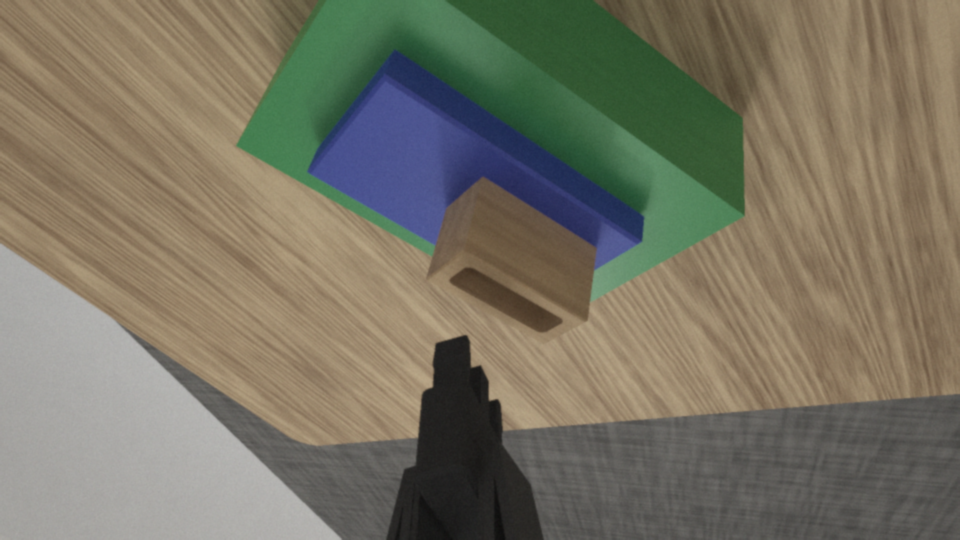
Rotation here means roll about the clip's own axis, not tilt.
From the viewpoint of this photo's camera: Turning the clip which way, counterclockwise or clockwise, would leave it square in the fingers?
Counterclockwise
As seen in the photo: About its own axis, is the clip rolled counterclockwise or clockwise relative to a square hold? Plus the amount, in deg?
Clockwise, 7°
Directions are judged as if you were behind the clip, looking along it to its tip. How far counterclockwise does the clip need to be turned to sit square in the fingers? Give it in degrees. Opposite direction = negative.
7
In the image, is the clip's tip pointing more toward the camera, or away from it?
Away
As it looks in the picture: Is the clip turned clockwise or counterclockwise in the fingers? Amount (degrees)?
Clockwise, 7°
